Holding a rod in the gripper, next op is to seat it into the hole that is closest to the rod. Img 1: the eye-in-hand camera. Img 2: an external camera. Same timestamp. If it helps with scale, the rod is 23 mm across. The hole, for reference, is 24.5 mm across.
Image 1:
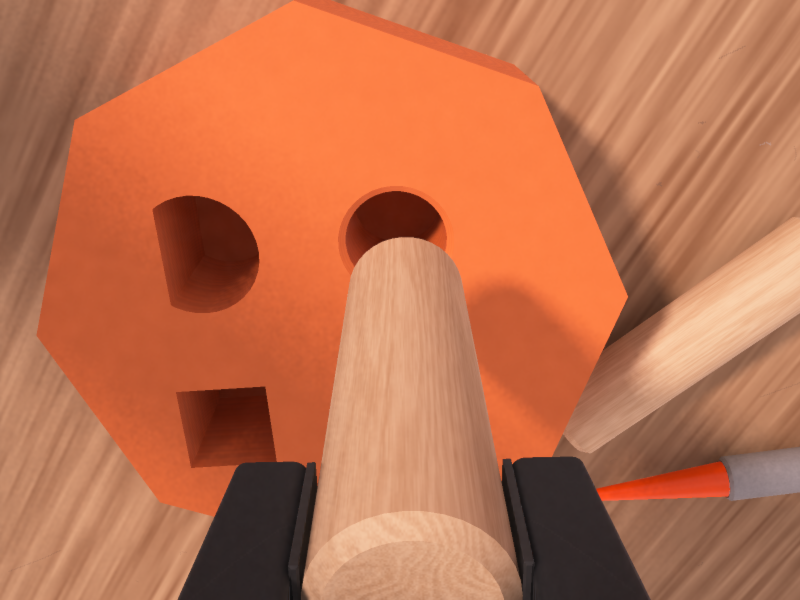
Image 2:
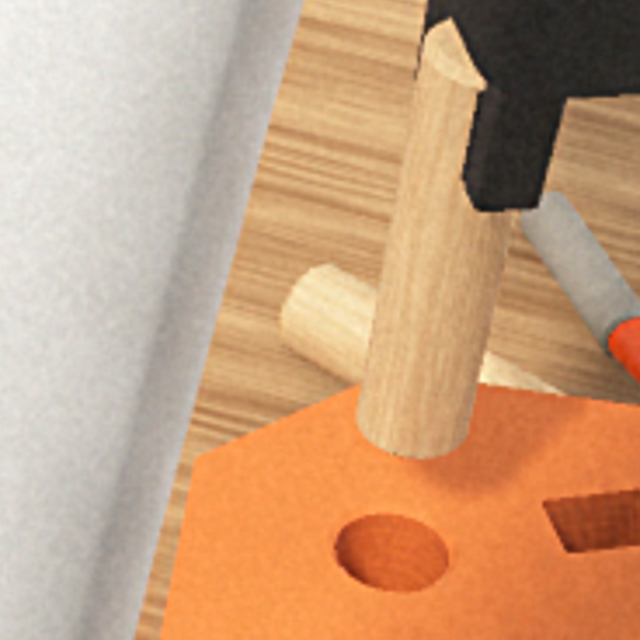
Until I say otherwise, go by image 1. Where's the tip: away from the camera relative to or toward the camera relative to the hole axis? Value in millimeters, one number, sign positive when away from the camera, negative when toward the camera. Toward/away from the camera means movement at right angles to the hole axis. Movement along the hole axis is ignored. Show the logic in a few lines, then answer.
Image 1: tip at (405, 287), hole at (396, 242)
Image 2: tip at (410, 428), hole at (393, 546)
Let g be the gap along the axis, d the offset away from image 1's camera, and s the offset to the right in image 1
s ≈ 2.1 mm
In image 1 it looks 9.2 mm out along the axis: 0.32 g + 0.95 d - 0.02 s = 9.2
In image 2 it looks 24.2 mm out along the axis: 0.74 g + 0.25 d + 0.62 s = 24.2
Solving: g = 31.2 mm, d = -0.8 mm
So: -0.8

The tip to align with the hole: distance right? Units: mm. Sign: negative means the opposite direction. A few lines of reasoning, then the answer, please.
Tip at (405, 287), hole at (396, 242)
Gap along the axis ≈ 31.0 mm
Pushed straight in, it lands at (404, 240)
Its miss has a component of 8.6 px right
Scale that way ≈ 4.17 px/mm
Offset = 8.6 / 4.17 = 2.1 mm
So: -2.1
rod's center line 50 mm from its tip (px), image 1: (408, 412)
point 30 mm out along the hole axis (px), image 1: (395, 288)
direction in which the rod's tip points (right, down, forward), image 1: [0.00, -0.38, 0.92]
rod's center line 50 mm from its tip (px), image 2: (451, 227)
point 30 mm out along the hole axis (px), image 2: (415, 438)
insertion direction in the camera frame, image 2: [-0.06, 0.65, 0.76]
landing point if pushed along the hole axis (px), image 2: (387, 540)
